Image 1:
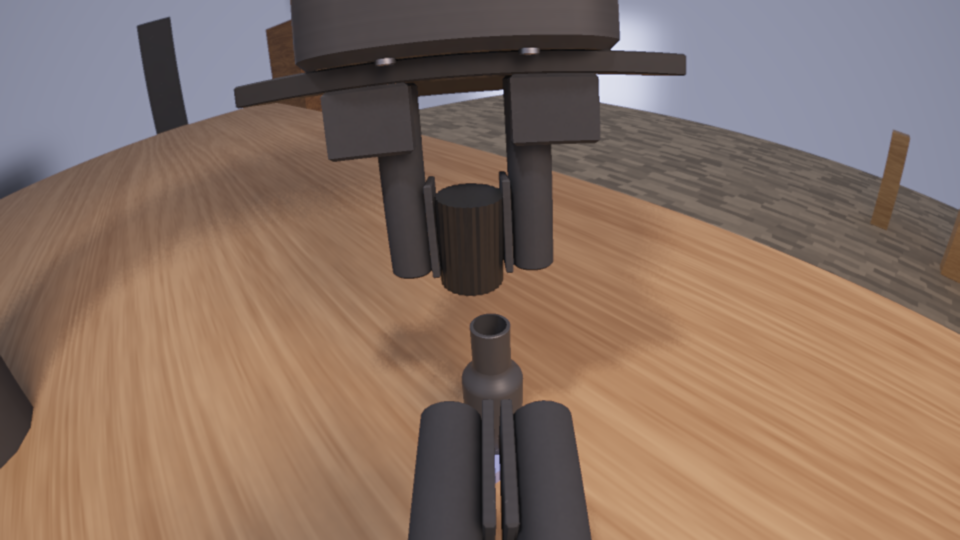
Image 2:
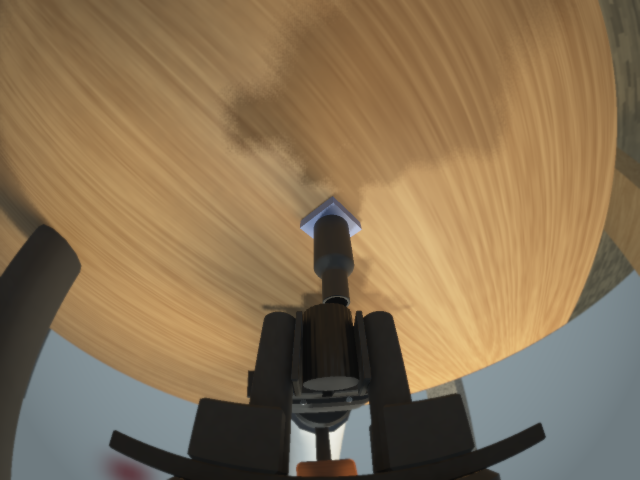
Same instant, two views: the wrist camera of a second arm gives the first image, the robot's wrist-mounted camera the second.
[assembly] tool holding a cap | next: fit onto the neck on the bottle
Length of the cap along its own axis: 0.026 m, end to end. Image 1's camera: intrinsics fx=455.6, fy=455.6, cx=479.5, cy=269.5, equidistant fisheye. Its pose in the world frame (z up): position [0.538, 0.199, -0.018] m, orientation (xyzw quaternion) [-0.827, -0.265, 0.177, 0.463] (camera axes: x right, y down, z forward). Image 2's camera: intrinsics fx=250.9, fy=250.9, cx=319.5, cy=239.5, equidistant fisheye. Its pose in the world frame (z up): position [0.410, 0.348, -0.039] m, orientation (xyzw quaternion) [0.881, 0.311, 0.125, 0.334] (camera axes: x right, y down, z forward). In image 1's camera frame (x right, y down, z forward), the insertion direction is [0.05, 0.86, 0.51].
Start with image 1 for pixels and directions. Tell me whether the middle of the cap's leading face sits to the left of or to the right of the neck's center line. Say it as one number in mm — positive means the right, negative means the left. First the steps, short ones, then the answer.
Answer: Leading end at (472, 278), neck at (489, 324)
Gap along the axis ≈ 11.1 mm
Pushed straight on, it lands at (474, 309)
Its miss has a component of 15.0 px to the left
Scale that way ≈ 3.33 px/mm
Offset = 15.0 / 3.33 = 4.5 mm
So: -4.5
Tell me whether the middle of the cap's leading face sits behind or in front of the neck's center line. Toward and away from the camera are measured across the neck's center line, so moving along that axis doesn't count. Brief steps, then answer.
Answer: Image 1: leading end at (472, 278), neck at (489, 324)
Image 2: leading end at (327, 316), neck at (336, 303)
Let g be the gap along the axis, d the offset away from image 1's camera, and s the offset to the right in image 1
s ≈ -4.5 mm
In image 1 it looks 13.7 mm out along the axis: 0.79 g + 0.61 d + 0.01 s = 13.7
In image 2 it looks 4.5 mm out along the axis: 0.83 g - 0.55 d + 0.05 s = 4.5
Solving: g = 11.1 mm, d = 8.2 mm
So: Behind
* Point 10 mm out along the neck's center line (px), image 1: (488, 296)
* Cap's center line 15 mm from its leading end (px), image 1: (470, 233)
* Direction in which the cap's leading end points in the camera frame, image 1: [0.02, 0.86, 0.51]
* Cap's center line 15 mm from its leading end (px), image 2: (329, 352)
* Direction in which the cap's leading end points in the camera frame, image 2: [-0.04, -0.67, 0.74]
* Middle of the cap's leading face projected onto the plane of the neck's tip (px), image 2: (326, 292)
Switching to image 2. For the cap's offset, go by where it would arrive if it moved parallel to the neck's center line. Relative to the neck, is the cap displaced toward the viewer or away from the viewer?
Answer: Toward the viewer
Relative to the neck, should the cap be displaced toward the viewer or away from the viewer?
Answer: Away from the viewer
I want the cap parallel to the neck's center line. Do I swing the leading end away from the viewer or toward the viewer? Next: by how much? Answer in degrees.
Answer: Away, 1 degree
